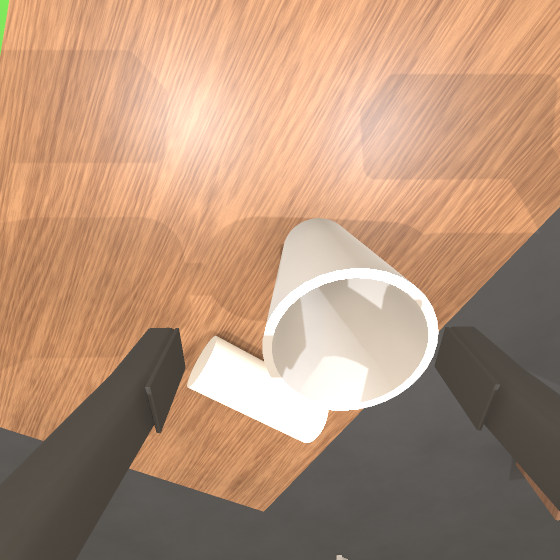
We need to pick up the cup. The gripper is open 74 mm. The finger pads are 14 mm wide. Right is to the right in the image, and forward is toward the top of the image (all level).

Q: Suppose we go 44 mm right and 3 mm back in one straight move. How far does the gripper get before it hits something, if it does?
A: All the way
